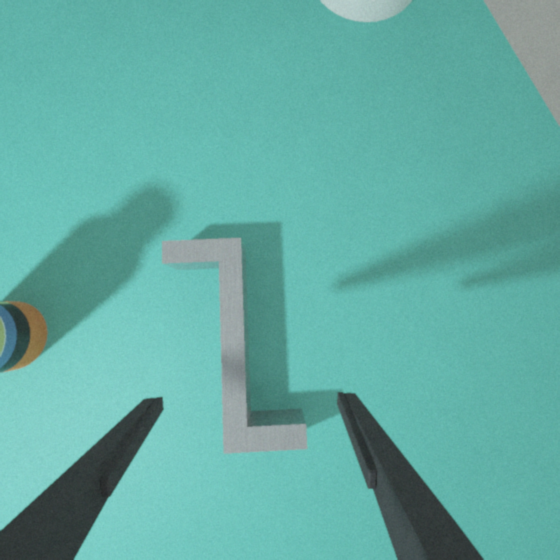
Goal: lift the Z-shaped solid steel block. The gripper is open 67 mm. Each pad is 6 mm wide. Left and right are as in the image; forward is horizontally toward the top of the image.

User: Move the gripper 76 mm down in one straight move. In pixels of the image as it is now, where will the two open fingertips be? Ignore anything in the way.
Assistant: (206, 368) and (313, 365)

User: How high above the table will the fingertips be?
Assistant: 19 mm

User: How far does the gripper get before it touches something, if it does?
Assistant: All the way

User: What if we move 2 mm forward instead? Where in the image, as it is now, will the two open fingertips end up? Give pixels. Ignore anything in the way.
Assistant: (164, 397) and (336, 393)

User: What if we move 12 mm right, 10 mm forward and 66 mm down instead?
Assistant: (223, 354) and (335, 351)

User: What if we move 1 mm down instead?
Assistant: (164, 402) and (336, 397)

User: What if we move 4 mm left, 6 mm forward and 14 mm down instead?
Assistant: (166, 378) and (320, 374)
